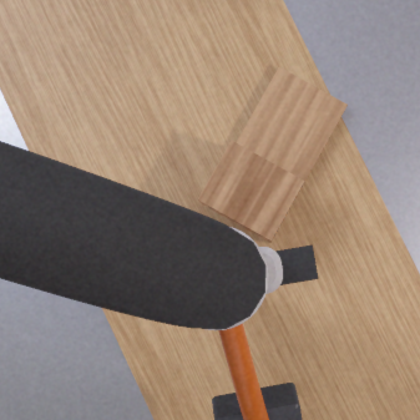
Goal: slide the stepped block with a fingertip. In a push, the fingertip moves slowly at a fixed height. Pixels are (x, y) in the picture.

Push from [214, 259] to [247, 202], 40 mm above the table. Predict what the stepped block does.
It slides along with almost no turn.

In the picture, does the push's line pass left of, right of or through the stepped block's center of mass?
Through it

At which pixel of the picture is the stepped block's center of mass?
[260, 178]
